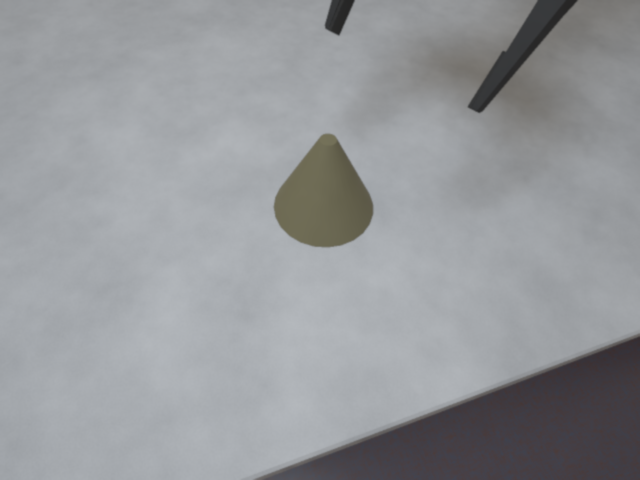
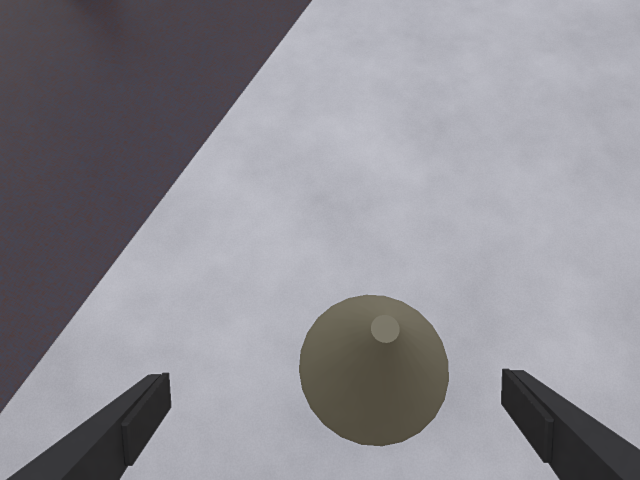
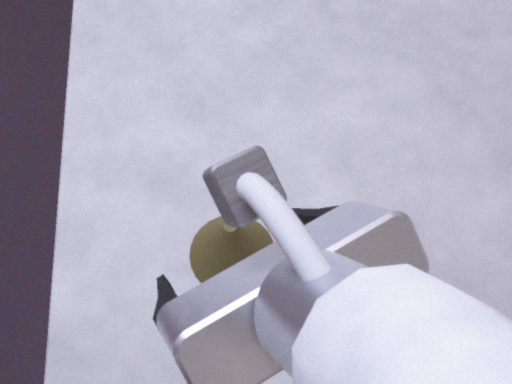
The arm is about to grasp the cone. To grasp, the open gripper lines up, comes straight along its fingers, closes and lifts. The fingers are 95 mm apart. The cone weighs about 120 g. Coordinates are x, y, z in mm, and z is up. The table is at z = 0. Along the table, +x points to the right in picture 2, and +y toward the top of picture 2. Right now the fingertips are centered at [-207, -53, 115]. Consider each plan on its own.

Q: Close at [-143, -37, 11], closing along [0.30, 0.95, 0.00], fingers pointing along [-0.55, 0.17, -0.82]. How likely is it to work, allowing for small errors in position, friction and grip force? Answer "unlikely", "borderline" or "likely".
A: unlikely

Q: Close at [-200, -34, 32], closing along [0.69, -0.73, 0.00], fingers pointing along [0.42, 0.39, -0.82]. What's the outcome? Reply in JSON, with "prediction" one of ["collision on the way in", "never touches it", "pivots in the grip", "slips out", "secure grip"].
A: {"prediction": "slips out"}
